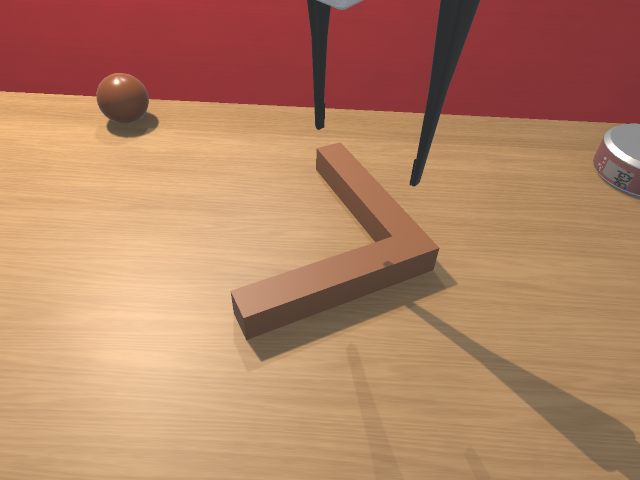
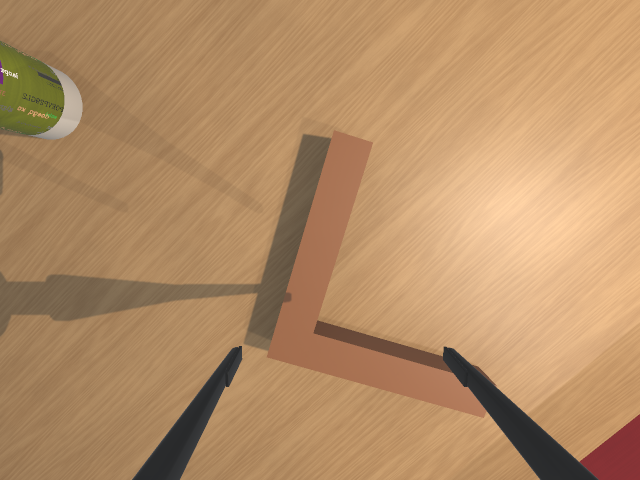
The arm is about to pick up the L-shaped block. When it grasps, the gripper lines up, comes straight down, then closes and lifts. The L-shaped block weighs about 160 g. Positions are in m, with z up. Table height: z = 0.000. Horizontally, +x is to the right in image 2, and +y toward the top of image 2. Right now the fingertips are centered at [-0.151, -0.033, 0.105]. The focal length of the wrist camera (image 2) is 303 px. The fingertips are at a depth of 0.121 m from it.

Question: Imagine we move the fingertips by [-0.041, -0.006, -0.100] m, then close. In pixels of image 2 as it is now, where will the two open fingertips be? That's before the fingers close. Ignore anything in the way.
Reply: [220, 291] and [331, 291]

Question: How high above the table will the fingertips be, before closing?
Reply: 0.005 m

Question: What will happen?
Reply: It's held firmly, and lifts cleanly.

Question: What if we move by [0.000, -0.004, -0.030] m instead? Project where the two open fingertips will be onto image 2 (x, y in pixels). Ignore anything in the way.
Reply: [257, 329] and [418, 330]

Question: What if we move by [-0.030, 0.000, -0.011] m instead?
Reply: [180, 339] and [364, 340]
